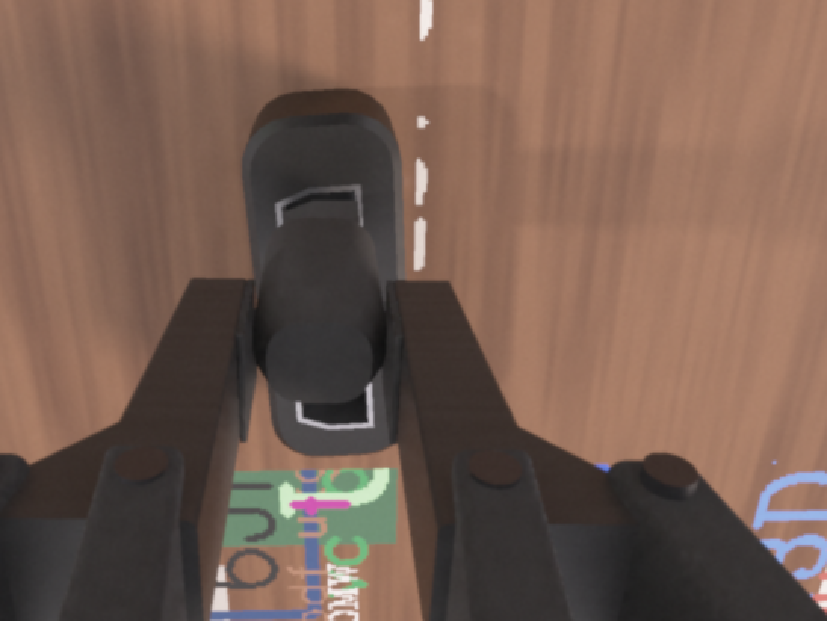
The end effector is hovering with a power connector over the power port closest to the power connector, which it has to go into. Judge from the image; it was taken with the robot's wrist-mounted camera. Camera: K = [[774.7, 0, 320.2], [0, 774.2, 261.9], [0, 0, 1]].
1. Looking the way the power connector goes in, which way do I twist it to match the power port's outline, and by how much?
Counterclockwise, 5°
